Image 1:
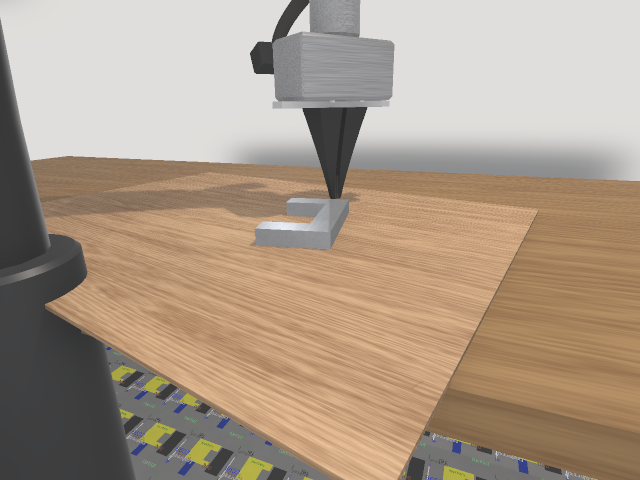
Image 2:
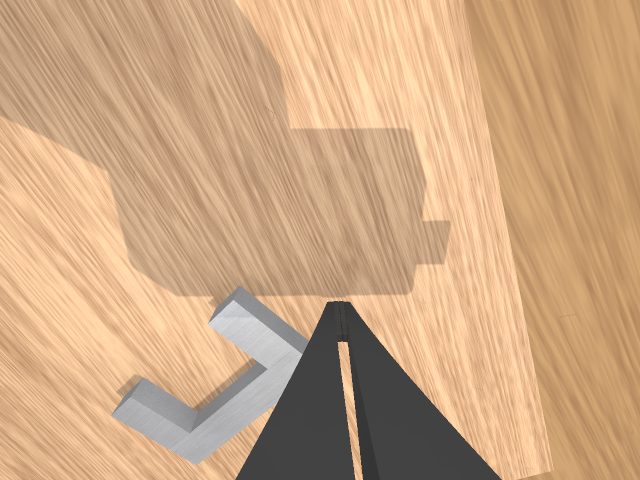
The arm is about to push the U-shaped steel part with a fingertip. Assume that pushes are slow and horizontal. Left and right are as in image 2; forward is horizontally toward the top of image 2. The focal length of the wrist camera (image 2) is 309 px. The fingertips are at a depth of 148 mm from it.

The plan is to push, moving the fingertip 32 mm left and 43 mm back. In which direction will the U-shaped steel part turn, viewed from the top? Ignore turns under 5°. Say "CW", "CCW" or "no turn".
CW
